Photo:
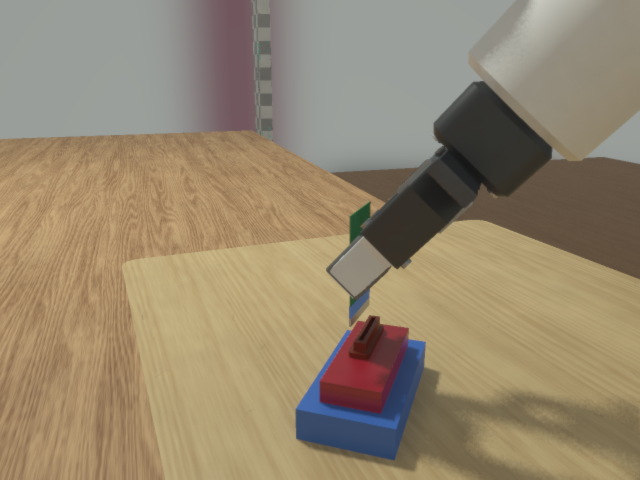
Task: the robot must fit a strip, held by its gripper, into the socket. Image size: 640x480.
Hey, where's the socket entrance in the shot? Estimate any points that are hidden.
(367, 327)
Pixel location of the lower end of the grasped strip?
(359, 315)
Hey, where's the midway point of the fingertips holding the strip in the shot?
(353, 269)
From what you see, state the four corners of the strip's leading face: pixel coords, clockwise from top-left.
(367, 304), (369, 304), (351, 327), (349, 326)
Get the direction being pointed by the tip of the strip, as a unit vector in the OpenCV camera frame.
[0.02, 0.94, 0.35]
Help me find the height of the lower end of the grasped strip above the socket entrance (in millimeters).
6.1 mm
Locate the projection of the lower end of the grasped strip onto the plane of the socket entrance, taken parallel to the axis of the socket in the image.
(359, 327)
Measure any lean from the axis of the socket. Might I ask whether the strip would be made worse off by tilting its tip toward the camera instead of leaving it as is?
No
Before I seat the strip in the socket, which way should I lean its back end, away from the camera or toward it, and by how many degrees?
Away from the camera, by 2.2 degrees.
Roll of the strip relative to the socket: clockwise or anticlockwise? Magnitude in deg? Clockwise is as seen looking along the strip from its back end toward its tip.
Clockwise, 5.7°
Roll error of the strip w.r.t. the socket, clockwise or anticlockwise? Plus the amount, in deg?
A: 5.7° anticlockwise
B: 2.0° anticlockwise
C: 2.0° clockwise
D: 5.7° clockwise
D
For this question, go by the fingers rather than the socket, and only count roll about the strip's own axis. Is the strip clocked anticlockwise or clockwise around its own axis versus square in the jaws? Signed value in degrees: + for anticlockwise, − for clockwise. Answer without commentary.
-5.7
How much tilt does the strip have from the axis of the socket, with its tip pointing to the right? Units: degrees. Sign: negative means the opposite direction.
0.8
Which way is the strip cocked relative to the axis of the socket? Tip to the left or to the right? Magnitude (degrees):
Right, 0.8°
